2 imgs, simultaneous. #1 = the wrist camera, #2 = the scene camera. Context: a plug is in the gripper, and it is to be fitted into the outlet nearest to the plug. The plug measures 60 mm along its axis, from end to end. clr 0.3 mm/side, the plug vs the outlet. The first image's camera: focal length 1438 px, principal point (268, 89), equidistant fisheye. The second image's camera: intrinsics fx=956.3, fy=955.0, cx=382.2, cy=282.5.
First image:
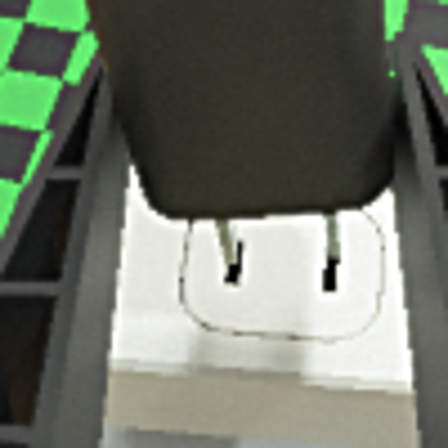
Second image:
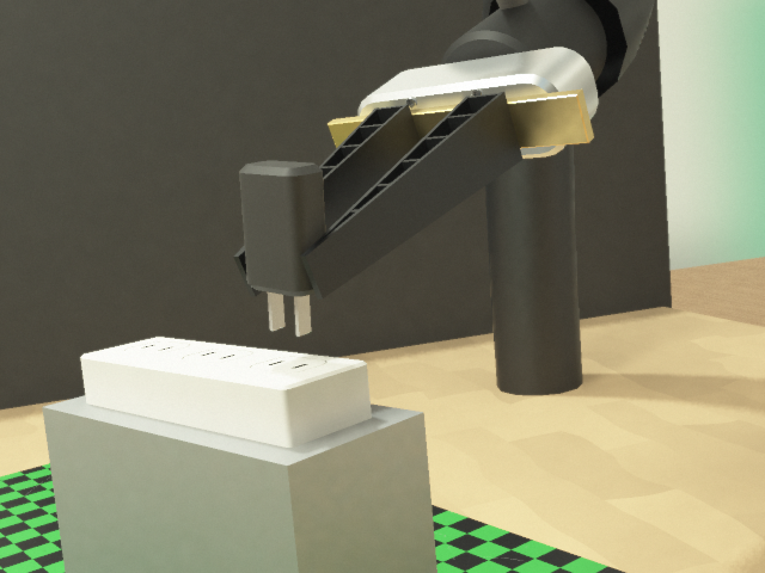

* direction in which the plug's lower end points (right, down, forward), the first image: [0.11, 0.63, 0.77]
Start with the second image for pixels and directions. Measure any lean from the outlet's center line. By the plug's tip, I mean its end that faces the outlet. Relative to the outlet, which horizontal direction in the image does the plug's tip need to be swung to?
Right
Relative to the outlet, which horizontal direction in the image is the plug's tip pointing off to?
Left
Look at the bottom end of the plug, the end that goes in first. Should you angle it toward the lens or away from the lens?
toward
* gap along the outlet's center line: 11.4 mm
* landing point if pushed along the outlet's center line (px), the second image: (293, 362)
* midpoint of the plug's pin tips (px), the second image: (290, 331)
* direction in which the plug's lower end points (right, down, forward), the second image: [0.04, 0.97, 0.25]
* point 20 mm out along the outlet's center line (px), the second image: (282, 309)
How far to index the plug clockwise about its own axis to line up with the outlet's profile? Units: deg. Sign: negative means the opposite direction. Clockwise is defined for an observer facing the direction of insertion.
+5
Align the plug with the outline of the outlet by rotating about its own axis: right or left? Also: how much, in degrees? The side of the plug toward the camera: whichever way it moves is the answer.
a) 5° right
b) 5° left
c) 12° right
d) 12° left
b
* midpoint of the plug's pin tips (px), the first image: (282, 240)
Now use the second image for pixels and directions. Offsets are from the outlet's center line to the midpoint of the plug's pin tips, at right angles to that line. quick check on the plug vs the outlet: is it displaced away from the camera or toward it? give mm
away from the camera, 1.9 mm
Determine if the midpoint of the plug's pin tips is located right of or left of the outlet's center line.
right
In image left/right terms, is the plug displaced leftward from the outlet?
No
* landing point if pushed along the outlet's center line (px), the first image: (281, 285)
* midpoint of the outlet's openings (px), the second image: (288, 364)
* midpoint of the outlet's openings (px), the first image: (282, 266)
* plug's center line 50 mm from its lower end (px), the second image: (281, 192)
